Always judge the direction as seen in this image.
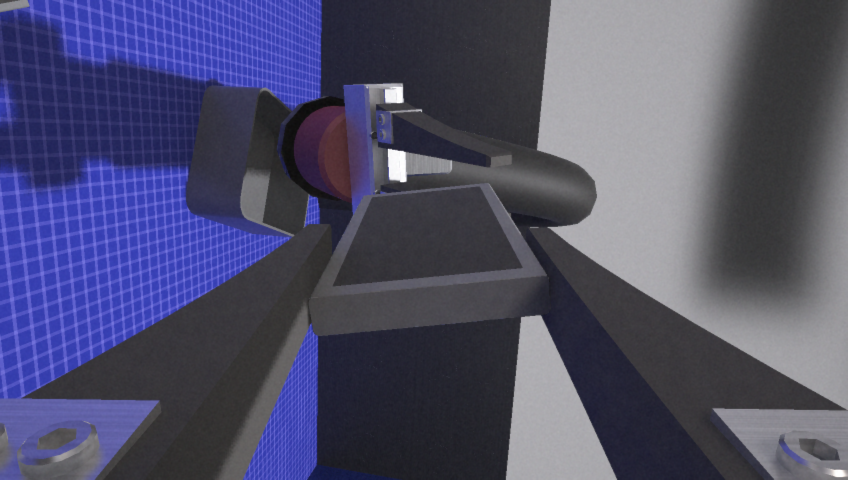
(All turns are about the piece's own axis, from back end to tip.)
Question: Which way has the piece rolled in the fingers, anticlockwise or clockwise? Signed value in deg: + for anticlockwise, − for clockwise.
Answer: 6.9

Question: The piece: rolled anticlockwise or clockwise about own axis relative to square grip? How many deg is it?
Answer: Anticlockwise, 6.9°
